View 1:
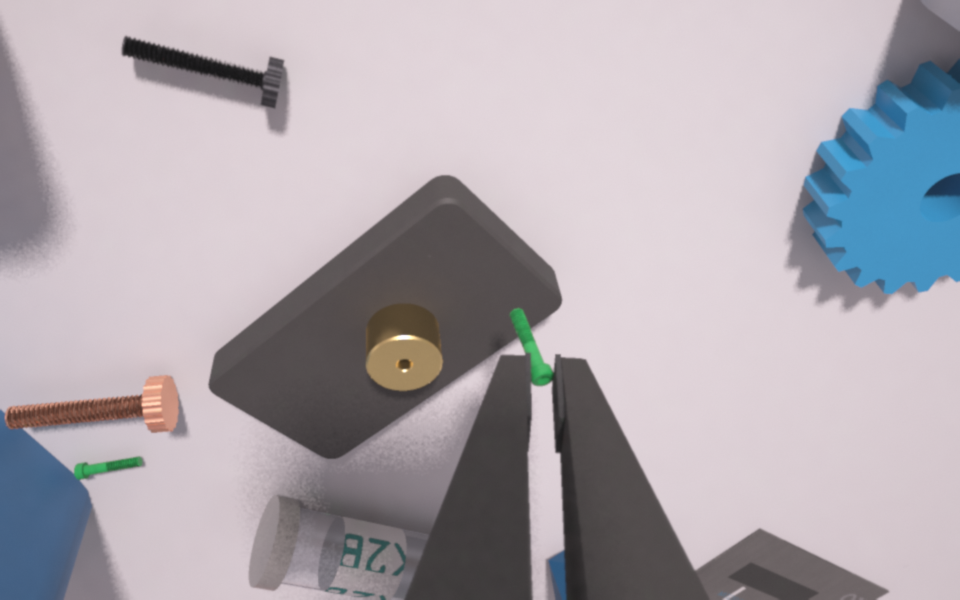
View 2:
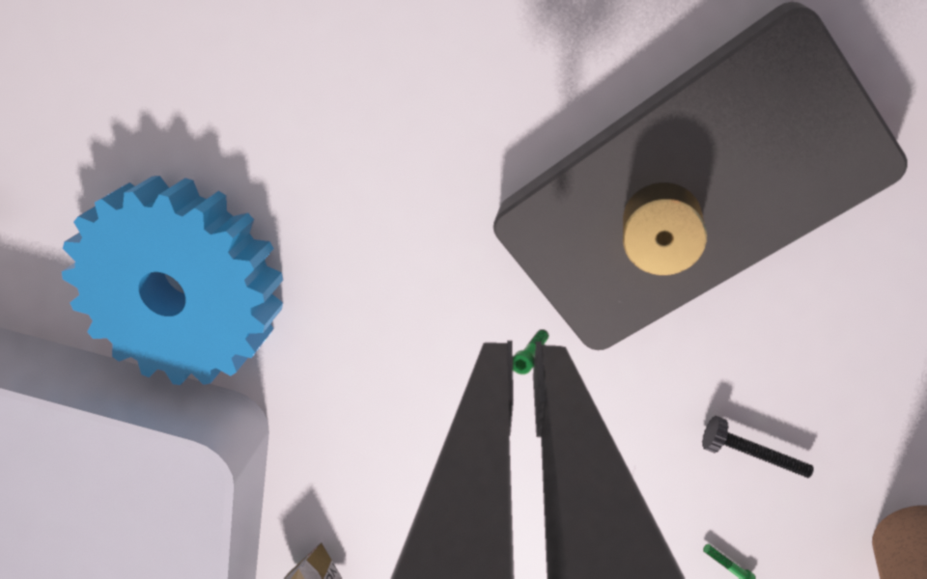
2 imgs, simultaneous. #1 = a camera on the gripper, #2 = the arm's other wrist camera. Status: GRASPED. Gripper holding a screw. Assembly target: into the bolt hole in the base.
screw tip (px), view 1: [516, 313]
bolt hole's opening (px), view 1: [404, 365]
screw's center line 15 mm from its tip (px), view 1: [539, 369]
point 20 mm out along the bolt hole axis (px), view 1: [407, 432]
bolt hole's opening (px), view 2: [664, 238]
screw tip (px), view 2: [542, 334]
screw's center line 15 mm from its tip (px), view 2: [524, 359]
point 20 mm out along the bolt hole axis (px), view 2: [669, 279]
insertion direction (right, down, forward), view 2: [0.17, -0.44, 0.88]
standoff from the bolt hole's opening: 8.8 mm
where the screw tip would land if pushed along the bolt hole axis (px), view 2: [546, 316]
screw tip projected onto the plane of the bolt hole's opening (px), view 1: [510, 286]
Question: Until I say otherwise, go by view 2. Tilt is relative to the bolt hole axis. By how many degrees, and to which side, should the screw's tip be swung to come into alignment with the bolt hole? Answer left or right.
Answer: 9.5 degrees, left
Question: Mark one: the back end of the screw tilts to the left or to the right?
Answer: left
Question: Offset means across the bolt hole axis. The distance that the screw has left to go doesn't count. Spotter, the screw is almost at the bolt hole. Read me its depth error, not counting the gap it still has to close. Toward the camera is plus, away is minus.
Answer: -20.3 mm
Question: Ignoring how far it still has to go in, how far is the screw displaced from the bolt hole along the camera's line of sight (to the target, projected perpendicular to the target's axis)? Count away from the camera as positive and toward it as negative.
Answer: +20.3 mm
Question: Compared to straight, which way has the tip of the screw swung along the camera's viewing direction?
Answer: Away from the camera
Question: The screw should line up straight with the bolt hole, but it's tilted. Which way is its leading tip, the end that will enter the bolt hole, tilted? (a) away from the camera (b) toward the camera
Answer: a
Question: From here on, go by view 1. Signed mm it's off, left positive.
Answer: -25.5 mm
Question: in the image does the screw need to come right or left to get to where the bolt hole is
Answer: left
